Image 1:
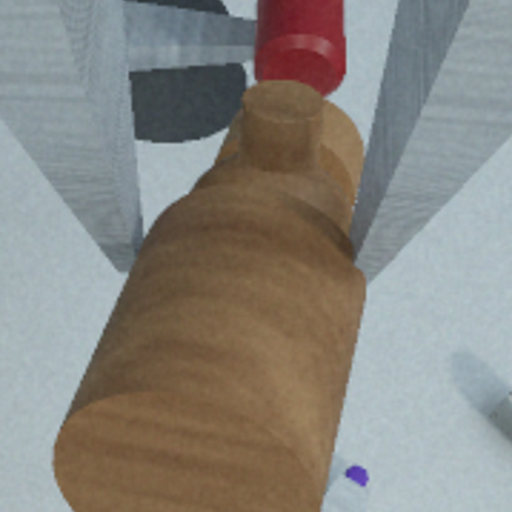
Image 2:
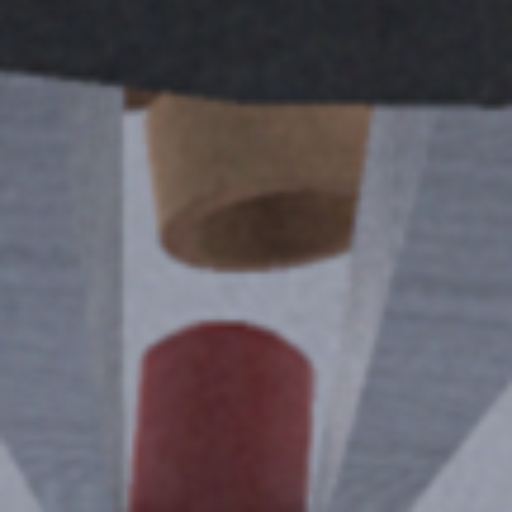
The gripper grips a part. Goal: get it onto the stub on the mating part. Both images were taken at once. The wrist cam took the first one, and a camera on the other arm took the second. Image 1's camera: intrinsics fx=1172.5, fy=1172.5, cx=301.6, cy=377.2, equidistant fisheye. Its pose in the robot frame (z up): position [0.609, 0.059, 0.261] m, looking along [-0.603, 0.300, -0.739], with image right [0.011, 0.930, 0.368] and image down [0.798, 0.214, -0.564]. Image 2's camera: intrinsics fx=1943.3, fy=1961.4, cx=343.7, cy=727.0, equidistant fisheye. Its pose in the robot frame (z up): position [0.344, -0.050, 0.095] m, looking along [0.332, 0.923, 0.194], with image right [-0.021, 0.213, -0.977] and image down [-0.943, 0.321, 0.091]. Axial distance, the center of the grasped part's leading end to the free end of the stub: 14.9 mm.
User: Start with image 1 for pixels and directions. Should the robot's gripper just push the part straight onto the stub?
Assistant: Not yet. Tilt the part's tail end 9° right and 12° to the far side, pivoting on its leading end. Shift the part 4.1 mm to the near side. Then guide it straight on.
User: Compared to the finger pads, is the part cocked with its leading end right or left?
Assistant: Right
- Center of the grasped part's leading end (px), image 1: (295, 149)
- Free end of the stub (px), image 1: (299, 76)
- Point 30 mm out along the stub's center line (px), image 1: (296, 197)
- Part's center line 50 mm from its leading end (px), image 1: (233, 336)
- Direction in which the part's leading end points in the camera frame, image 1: [0.17, -0.68, 0.71]
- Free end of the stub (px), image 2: (228, 354)
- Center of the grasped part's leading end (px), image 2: (279, 227)
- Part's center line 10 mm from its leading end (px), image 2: (266, 138)
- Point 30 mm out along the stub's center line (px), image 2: (247, 106)
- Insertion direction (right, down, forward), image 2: [-0.04, 0.95, -0.32]
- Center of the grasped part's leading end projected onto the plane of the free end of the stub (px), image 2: (271, 356)
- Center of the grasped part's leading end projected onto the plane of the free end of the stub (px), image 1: (296, 92)
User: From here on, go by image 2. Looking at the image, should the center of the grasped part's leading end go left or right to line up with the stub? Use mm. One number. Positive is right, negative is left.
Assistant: -4.1
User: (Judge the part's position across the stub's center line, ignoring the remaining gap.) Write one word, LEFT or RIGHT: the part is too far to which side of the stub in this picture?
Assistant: RIGHT
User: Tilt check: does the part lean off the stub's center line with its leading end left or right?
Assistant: Right
